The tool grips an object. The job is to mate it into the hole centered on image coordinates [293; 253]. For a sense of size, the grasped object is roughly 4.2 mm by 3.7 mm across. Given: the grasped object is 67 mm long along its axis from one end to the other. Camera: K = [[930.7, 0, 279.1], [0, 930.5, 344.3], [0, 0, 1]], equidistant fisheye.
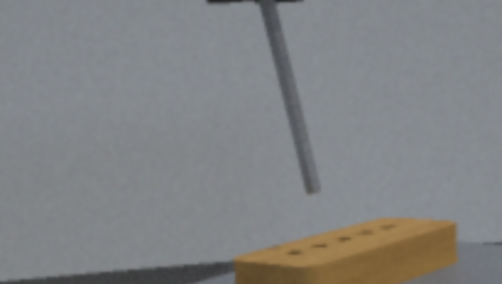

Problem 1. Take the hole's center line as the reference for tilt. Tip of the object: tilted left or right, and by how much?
Right by 10°

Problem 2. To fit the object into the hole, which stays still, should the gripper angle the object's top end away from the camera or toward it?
Angle the top end 11 degrees away from the camera.

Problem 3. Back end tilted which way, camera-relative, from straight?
Toward the camera.

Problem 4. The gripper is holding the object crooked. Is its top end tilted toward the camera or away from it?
toward

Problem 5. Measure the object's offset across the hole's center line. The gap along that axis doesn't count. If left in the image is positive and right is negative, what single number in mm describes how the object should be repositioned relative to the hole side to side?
+5.7 mm

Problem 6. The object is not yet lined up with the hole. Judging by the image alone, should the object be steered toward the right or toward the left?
Toward the left
